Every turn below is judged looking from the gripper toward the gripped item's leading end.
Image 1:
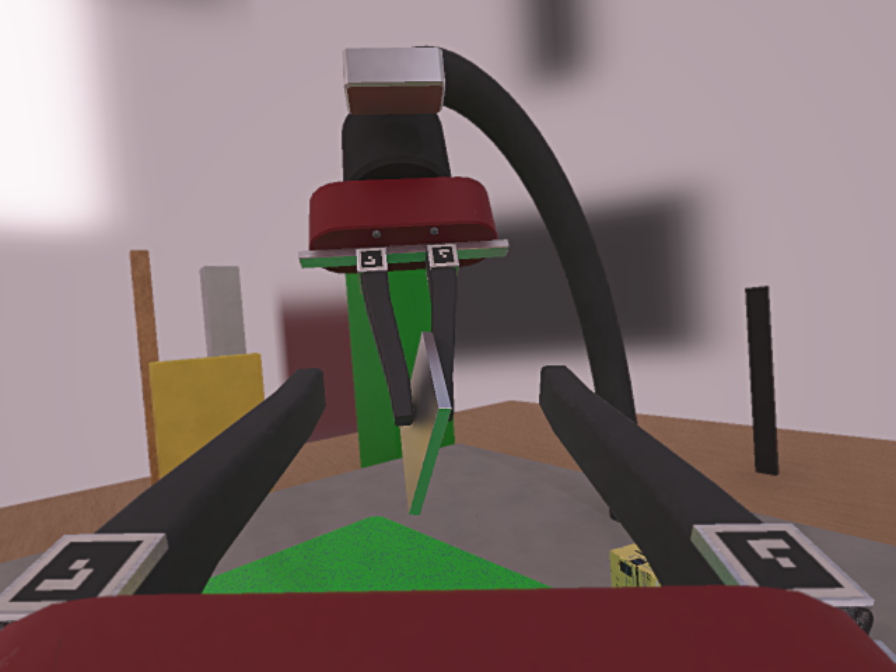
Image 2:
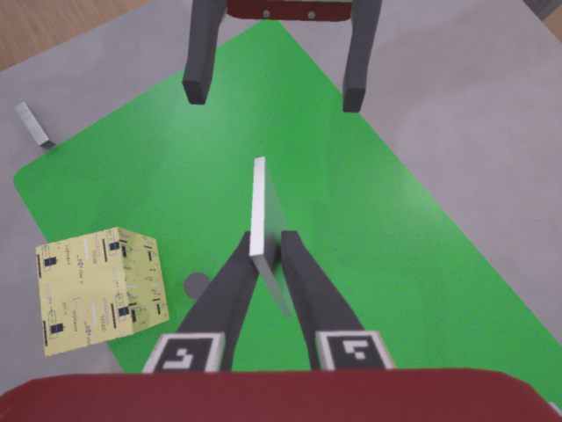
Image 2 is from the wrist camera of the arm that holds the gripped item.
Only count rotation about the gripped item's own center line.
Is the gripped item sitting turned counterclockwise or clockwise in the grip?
Counterclockwise
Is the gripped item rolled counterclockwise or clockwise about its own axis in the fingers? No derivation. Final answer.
Counterclockwise
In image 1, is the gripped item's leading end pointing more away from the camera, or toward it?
Toward
